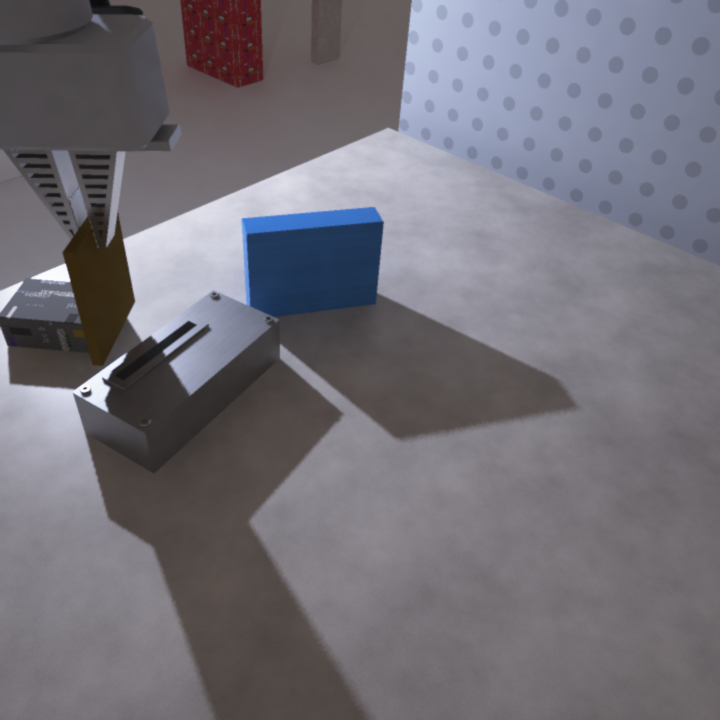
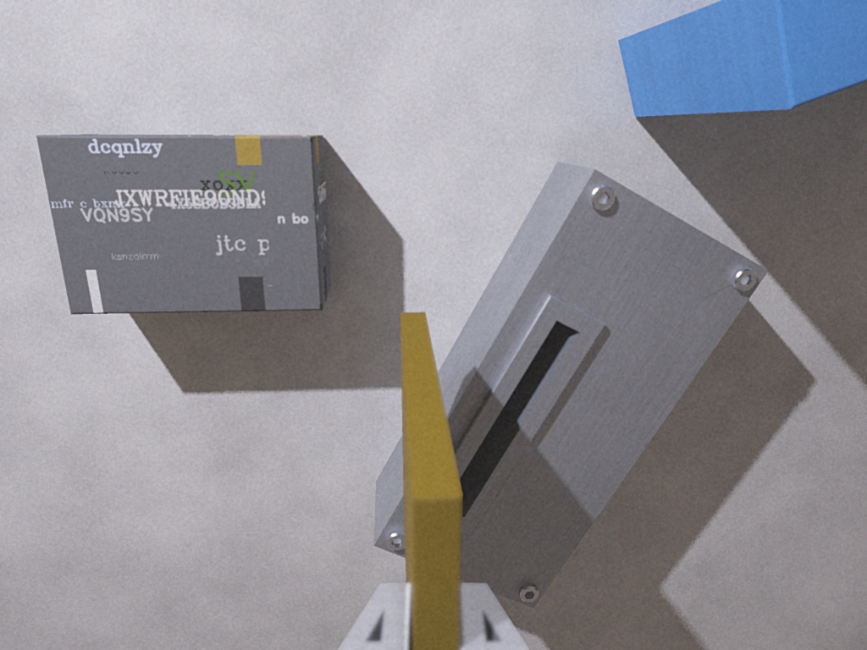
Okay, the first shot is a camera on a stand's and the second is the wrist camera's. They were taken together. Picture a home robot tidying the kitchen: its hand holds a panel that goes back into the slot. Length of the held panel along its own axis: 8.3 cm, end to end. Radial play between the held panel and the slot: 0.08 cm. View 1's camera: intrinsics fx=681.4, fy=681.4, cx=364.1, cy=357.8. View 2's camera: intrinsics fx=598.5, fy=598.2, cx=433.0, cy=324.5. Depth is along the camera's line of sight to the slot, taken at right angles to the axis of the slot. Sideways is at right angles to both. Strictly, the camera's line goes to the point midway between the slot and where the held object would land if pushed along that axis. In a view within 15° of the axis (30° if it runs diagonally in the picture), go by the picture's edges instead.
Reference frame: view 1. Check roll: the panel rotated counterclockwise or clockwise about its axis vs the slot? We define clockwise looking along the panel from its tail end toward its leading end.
Counterclockwise

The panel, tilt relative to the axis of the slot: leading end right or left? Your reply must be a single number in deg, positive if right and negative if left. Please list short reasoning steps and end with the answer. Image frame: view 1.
Leading end at (115, 331)
50 mm back along its center line: (100, 268)
If it were straight, that would be at (100, 268)
The difference has a component of 0.0 px right
At about 1.73 px/mm, that's 0.0 / 1.73 = 0.0 mm
Its tail end leans asin(0.0 / 50) = 0° that way
So: 0

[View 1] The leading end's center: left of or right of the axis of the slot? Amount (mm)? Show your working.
Leading end at (115, 331), slot at (157, 349)
Gap along the axis ≈ 8.1 mm
Pushed straight in, it lands at (117, 341)
Its miss has a component of 38.2 px left
Scale that way ≈ 1.58 px/mm
Offset = 38.2 / 1.58 = 24.2 mm
So: Left, 24.2 mm

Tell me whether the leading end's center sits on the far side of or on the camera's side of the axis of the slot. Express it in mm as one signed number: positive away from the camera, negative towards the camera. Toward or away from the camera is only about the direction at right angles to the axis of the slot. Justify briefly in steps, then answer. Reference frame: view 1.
View 1: leading end at (115, 331), slot at (157, 349)
View 2: leading end at (414, 426), slot at (508, 424)
Let g be the gap along the axis, d the offset away from view 1's camera, and s the offset to the right in view 1
s ≈ -24.2 mm
In view 1 it looks 15.6 mm out along the axis: 0.76 g + 0.64 d + 0.02 s = 15.6
In view 2 it looks -8.7 mm out along the axis: 0.5 g - 0.87 d - 0.03 s = -8.7
Solving: g = 8.1 mm, d = 15.5 mm
So: 15.5
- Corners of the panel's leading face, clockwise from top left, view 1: (126, 301), (135, 301), (103, 366), (92, 365)
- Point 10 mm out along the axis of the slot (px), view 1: (155, 337)
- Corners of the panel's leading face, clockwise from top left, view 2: (400, 312), (425, 311), (426, 527), (404, 528)
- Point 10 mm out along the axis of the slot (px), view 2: (514, 440)
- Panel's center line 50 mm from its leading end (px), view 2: (424, 544)
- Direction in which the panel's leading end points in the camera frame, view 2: [-0.07, -0.31, 0.95]
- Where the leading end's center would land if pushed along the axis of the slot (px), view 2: (412, 413)

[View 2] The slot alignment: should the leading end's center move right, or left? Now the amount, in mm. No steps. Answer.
Right, 26.6 mm

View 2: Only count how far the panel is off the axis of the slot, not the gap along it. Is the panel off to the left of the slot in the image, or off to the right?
It's off to the left.

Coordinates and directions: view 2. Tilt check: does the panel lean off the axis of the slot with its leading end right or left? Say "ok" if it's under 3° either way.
ok
